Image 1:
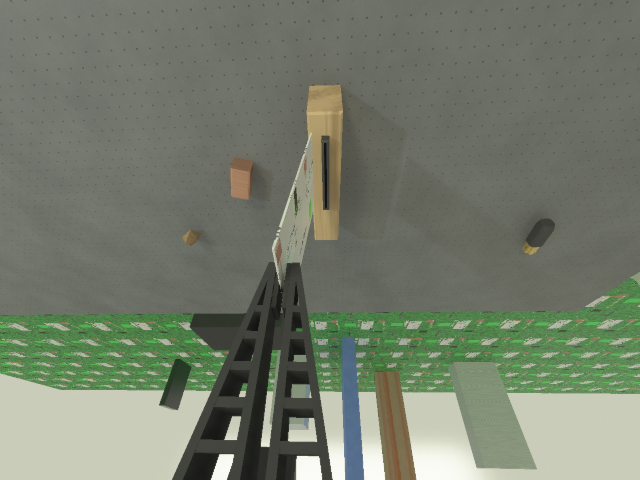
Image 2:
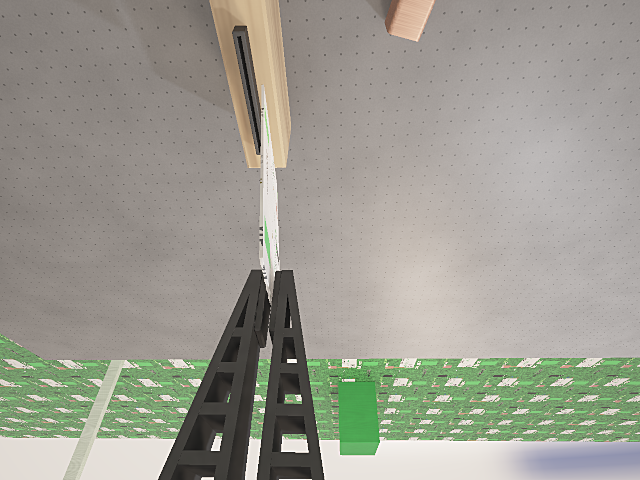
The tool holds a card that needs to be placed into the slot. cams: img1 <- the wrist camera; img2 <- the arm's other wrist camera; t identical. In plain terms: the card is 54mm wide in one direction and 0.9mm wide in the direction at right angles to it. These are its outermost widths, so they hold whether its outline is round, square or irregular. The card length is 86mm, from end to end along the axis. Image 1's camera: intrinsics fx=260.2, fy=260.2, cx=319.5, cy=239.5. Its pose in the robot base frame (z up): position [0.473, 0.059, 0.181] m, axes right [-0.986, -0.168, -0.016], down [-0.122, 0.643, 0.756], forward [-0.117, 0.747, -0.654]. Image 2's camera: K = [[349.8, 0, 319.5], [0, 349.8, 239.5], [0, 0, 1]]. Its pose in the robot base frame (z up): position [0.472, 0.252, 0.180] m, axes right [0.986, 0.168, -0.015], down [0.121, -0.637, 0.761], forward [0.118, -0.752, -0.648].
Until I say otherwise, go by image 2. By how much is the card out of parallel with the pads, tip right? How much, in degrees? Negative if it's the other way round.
-6
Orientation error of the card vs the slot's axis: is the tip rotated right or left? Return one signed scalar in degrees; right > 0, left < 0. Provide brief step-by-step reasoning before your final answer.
Tip at [270, 141]
50 mm back along its center line: [271, 222]
If it were straight, that would be at [255, 220]
The difference has a component of 15.9 px right
At about 2.74 px/mm, that's 15.9 / 2.74 = 5.8 mm
Its rear end leans asin(5.8 / 50) = 7° that way, so its tip points left
Final answer: -7
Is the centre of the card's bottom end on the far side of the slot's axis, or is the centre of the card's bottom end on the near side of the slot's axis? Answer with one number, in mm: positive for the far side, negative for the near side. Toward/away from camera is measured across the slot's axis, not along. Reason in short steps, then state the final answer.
Image 2: tip at [270, 141], slot at [251, 102]
Image 1: tip at [312, 174], slot at [325, 179]
Let g be the gap along the axis, d the offset away from image 2's camera, and s the offset to the right in image 2
s ≈ 12.2 mm
In image 2 it looks 13.1 mm out along the axis: 0.5 g + 0.86 d - 0.06 s = 13.1
In image 1 it looks -3.4 mm out along the axis: 0.59 g - 0.76 d - 0.27 s = -3.4
Solving: g = 11.7 mm, d = 9.3 mm
Final answer: 9.3
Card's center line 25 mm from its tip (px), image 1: [305, 199]
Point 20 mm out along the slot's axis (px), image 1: [325, 198]
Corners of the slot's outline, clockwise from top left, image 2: [237, 38], [241, 38], [261, 151], [258, 151]
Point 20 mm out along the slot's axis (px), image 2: [244, 126]
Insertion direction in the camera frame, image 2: [0.02, -0.76, 0.65]
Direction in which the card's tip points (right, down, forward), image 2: [-0.10, -0.78, 0.62]
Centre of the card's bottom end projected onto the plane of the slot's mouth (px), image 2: [272, 127]
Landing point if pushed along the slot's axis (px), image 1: [313, 163]
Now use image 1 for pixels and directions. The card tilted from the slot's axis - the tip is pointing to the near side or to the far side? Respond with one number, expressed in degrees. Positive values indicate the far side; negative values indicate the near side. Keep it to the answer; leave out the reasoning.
2
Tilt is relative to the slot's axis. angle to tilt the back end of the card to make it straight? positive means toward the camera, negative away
-2°
